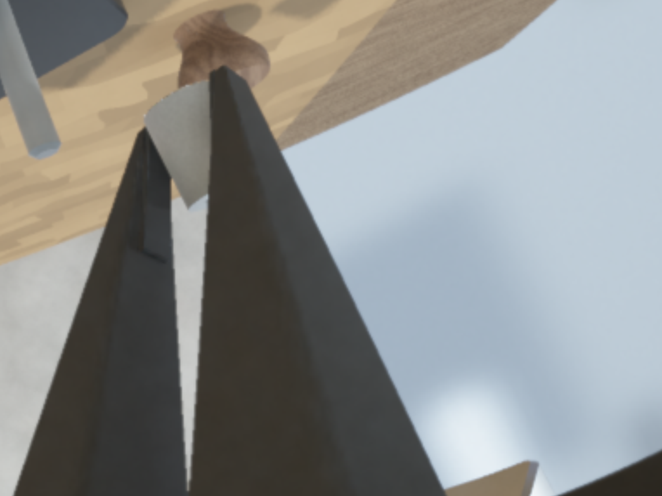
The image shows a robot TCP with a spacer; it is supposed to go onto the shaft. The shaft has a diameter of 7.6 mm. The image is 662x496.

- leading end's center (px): [181, 102]
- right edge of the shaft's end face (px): [57, 149]
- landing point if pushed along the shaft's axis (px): [178, 96]
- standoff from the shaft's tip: 1.5 mm
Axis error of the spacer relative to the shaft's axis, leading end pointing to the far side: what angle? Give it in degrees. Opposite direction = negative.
1.7
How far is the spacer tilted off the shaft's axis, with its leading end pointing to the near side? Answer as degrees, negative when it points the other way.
-1.7
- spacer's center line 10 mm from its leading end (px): [202, 143]
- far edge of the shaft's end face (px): [49, 156]
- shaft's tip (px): [47, 154]
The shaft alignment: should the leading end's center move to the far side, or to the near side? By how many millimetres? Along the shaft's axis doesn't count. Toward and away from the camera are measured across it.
1.3 mm to the far side
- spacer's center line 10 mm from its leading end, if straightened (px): [201, 144]
